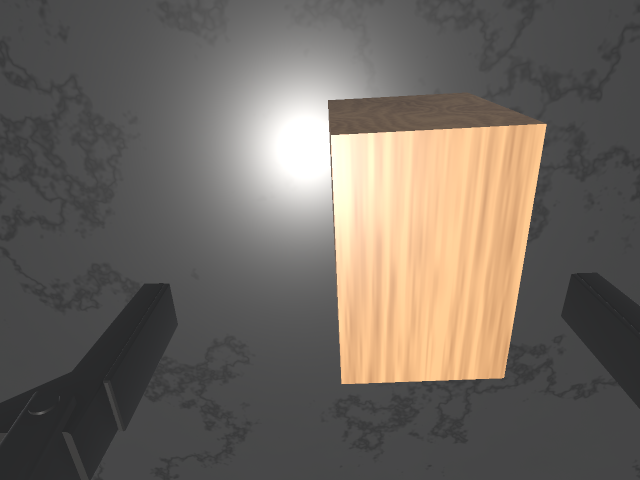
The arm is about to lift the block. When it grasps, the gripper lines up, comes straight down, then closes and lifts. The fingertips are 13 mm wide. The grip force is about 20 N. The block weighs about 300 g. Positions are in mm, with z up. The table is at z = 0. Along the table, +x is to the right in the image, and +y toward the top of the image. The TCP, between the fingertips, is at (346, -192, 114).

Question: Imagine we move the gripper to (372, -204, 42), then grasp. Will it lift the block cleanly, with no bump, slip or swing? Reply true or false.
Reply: true
